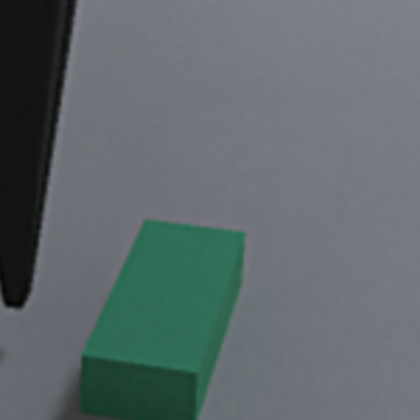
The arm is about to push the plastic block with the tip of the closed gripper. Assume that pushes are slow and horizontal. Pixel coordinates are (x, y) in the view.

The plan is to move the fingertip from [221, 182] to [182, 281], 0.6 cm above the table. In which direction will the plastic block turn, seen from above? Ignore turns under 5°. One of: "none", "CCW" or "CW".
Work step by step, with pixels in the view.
In the view, it goes mostly down.
The center of mass is at [167, 317].
The push's line passes through the center of mass.
Pushing down, through the center of mass, slides it with almost no turn.
Answer: none
